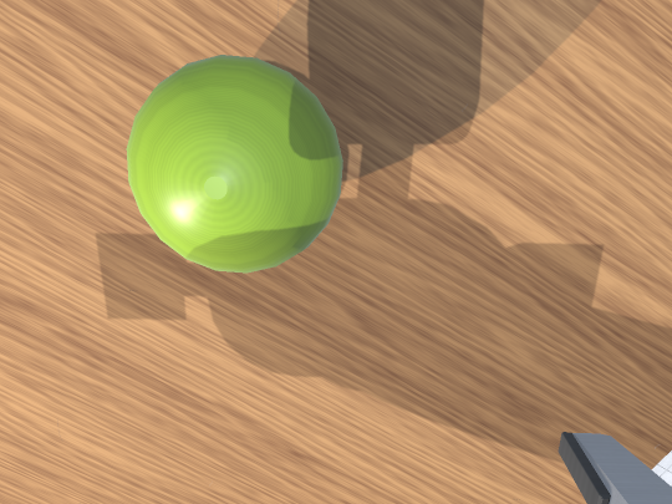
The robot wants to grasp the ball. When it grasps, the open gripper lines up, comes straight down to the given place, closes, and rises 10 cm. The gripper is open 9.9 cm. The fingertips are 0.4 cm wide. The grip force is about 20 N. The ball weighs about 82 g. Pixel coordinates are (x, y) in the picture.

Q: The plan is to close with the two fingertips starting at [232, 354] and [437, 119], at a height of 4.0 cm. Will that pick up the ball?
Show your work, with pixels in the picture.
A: Way in: clear.
Between the pads: nothing. They close 0.3 cm to the side of it.
Answer: No.
